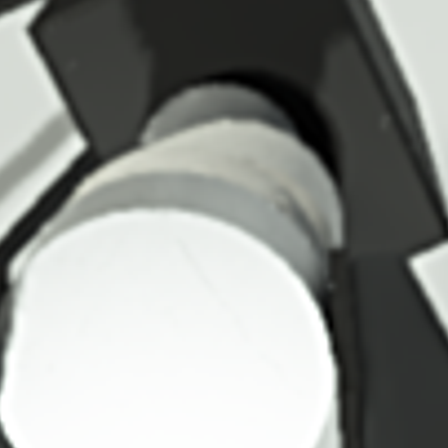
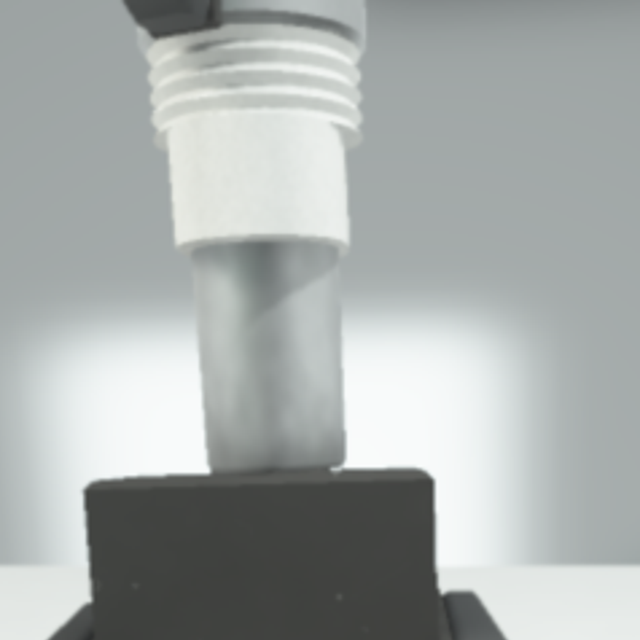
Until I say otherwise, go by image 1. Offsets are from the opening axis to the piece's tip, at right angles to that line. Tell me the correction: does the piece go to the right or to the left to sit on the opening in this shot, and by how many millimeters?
To the right, 3 millimeters
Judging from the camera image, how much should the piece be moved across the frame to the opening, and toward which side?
3 mm toward the right
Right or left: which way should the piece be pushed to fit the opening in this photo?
It should be pushed to the right.
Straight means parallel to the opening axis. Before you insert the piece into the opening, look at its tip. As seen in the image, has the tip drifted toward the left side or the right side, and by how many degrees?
The right side, 3 degrees
